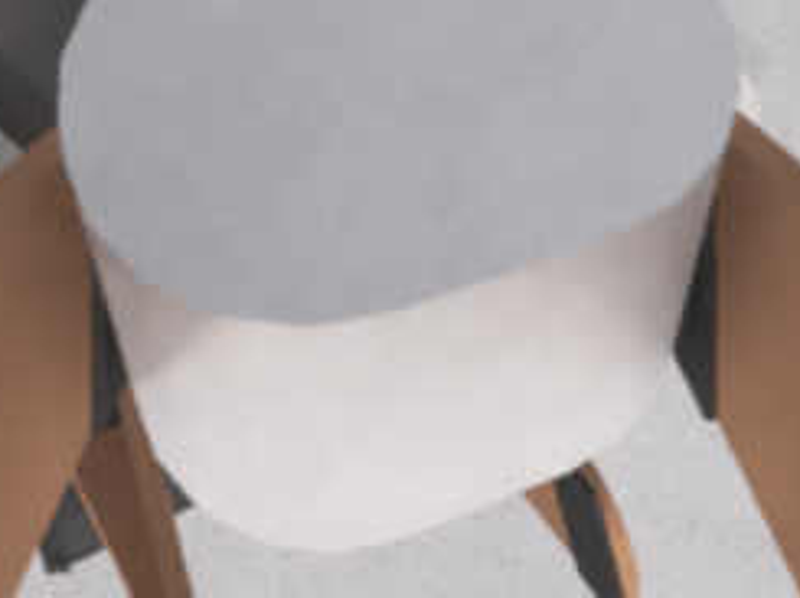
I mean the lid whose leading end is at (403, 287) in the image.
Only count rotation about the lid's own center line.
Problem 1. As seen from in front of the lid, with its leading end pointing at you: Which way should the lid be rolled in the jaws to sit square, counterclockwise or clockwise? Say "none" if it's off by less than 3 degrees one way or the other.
counterclockwise

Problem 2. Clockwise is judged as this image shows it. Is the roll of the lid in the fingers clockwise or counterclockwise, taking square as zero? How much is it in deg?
19.2 degrees counterclockwise

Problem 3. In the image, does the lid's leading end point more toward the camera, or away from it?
away

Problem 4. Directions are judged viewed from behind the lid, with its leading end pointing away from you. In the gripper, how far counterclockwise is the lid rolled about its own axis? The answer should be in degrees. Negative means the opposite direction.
19.2

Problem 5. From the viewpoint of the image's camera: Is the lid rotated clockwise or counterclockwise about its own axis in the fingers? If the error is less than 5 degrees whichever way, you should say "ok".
counterclockwise
